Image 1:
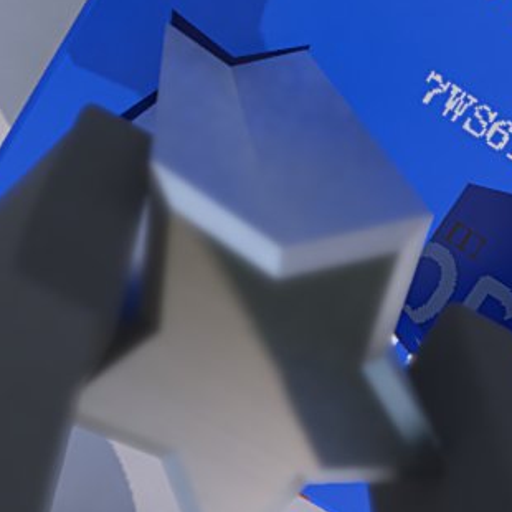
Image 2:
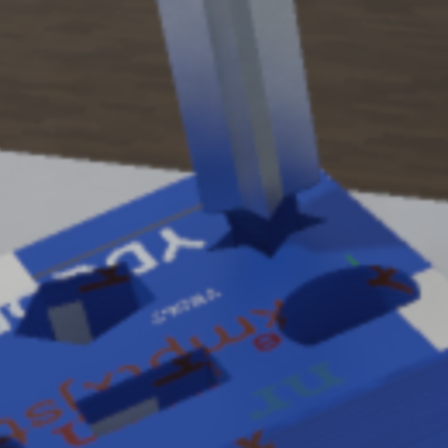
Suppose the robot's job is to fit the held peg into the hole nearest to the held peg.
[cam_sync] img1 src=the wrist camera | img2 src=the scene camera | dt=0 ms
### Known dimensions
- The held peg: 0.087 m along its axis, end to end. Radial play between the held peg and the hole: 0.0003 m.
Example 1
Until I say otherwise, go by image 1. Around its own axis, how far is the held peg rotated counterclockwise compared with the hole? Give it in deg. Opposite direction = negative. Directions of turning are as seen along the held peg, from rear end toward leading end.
3
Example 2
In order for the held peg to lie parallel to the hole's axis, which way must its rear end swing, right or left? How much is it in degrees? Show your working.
Leading end at (217, 130)
50 mm back along its center line: (232, 231)
If it were straight, that would be at (222, 245)
The difference has a component of 10.7 px right
At about 13.32 px/mm, that's 10.7 / 13.32 = 0.8 mm
Its rear end leans asin(0.8 / 50) = 1° that way, so its leading end points left
So: 1 deg left
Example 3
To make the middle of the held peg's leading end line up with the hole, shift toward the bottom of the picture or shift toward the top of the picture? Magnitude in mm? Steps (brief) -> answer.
Leading end at (217, 130), hole at (217, 121)
Gap along the axis ≈ 7.2 mm
Pushed straight in, it lands at (216, 119)
Its miss has a component of 2.3 px toward the top of the picture
Scale that way ≈ 9.02 px/mm
Offset = 2.3 / 9.02 = 0.3 mm
So: 0.3 mm down
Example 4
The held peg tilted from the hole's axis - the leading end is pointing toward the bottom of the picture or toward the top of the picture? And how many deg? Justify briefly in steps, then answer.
Leading end at (217, 130)
50 mm back along its center line: (232, 231)
If it were straight, that would be at (222, 245)
The difference has a component of 14.6 px toward the top of the picture
At about 12.96 px/mm, that's 14.6 / 12.96 = 1.1 mm
Its rear end leans asin(1.1 / 50) = 1° that way, so its leading end points toward the bottom of the picture
So: 1 deg down
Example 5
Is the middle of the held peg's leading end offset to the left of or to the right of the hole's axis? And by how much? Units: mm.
0.1 mm left
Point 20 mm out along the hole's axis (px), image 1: (219, 155)
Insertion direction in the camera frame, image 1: [-0.04, -0.31, 0.95]
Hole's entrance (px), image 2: (265, 226)
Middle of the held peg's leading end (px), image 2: (260, 193)
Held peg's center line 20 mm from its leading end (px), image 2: (242, 98)
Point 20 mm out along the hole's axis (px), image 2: (246, 132)
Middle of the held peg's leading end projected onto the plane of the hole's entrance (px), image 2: (266, 226)
